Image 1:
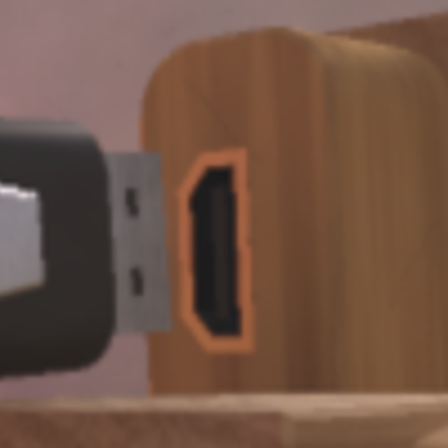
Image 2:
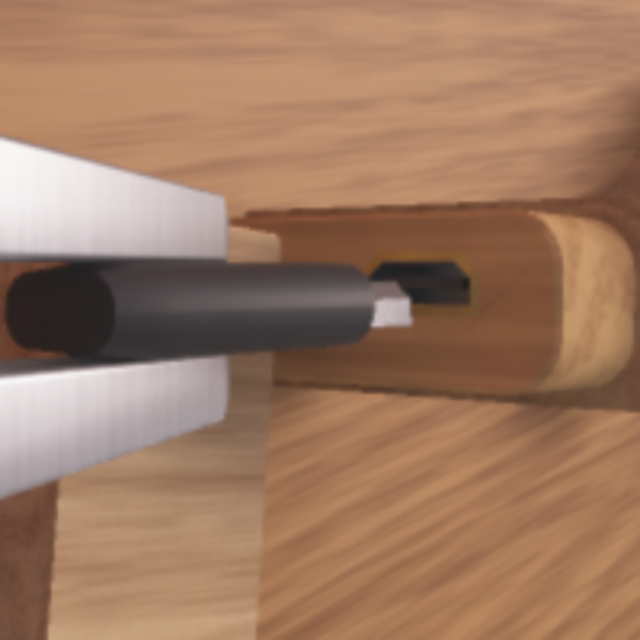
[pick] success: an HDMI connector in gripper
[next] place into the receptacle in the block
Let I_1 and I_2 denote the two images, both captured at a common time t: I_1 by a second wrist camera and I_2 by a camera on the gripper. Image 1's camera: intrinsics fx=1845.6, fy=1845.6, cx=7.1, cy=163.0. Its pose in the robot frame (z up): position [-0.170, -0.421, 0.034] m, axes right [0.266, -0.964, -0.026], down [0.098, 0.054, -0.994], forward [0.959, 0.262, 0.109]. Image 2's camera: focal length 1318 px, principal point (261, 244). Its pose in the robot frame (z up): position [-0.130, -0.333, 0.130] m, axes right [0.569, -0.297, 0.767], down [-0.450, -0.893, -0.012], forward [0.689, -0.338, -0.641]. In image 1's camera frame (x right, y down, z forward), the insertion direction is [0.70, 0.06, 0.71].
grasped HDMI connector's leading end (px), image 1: (146, 243)
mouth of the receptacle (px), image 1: (214, 251)
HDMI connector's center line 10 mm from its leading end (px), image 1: (63, 245)
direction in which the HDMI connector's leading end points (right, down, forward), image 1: [0.68, 0.01, 0.73]
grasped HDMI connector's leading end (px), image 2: (360, 302)
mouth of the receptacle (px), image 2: (417, 282)
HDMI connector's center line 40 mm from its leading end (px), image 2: (82, 310)
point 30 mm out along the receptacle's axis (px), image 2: (254, 277)
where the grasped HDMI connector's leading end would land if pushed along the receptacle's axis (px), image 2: (419, 302)
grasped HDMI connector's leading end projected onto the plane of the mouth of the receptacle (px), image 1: (236, 247)
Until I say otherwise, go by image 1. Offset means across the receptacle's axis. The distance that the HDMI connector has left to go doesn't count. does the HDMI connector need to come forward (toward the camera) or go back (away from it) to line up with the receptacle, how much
back, 2.3 mm
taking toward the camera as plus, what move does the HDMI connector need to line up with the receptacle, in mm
-2.3 mm
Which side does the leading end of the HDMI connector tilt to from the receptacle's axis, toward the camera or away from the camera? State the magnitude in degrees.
away, 2 deg
